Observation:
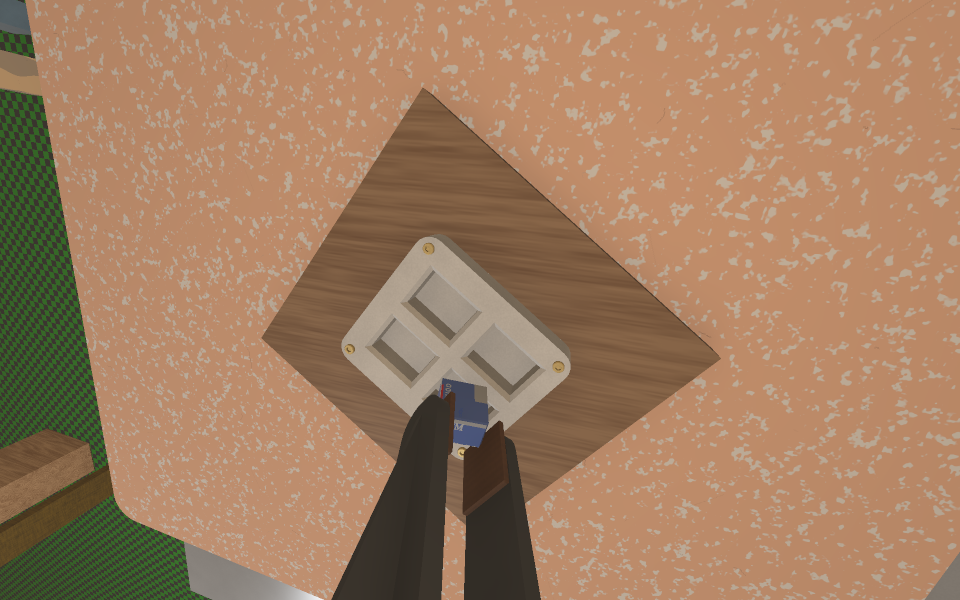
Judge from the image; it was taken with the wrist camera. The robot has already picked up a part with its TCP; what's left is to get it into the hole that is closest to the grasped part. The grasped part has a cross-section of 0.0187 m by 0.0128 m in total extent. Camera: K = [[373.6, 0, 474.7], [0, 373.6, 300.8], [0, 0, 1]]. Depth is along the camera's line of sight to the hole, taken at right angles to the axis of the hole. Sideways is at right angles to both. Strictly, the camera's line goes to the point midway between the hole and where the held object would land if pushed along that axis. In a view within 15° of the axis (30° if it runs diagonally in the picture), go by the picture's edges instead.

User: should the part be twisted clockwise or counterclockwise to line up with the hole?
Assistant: clockwise
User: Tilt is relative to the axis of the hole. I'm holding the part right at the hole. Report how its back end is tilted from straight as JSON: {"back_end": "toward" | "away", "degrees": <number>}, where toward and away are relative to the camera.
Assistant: {"back_end": "away", "degrees": 4}
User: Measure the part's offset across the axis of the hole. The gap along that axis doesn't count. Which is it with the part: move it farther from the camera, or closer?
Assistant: Move it farther from the camera, 9.1 mm.
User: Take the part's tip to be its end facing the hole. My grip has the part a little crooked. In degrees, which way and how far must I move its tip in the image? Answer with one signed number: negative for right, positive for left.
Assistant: -18°
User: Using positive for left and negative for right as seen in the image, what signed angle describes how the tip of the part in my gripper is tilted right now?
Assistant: 18°
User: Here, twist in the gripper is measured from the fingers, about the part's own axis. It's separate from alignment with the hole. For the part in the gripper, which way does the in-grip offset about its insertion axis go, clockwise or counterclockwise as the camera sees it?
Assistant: counterclockwise
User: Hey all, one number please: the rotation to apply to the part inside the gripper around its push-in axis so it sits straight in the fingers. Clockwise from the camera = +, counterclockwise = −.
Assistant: 24°
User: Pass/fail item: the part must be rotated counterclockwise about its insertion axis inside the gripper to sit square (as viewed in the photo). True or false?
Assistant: False
